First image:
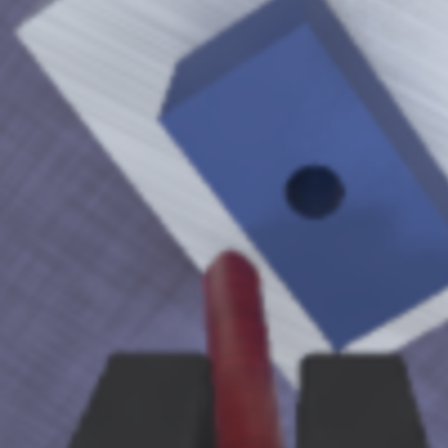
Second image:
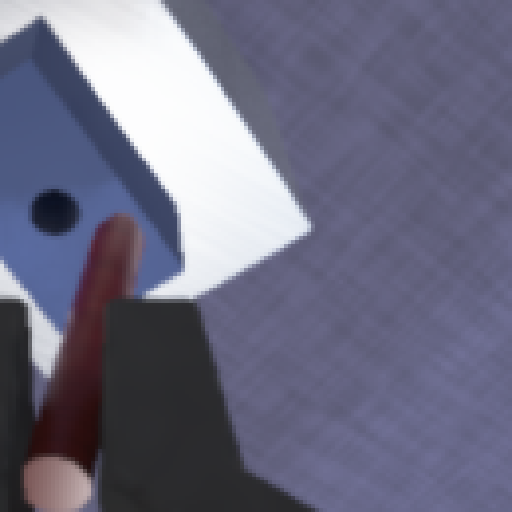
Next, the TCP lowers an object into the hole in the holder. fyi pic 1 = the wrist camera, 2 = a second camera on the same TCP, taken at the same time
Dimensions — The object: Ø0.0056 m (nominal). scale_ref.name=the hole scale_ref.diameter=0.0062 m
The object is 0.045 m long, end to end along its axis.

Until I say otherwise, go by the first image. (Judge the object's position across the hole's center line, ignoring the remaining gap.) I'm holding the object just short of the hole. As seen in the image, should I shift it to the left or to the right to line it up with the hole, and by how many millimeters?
To the right, 7.8 mm
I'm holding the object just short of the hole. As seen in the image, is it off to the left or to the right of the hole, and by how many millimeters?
To the left, 7.8 mm
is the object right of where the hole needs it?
no
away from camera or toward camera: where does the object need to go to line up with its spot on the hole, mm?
toward camera, 3.9 mm
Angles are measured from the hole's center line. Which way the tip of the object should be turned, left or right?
It should be turned to the right.
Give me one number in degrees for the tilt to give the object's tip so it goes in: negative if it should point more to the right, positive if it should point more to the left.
-6°
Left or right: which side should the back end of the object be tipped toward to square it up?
Left
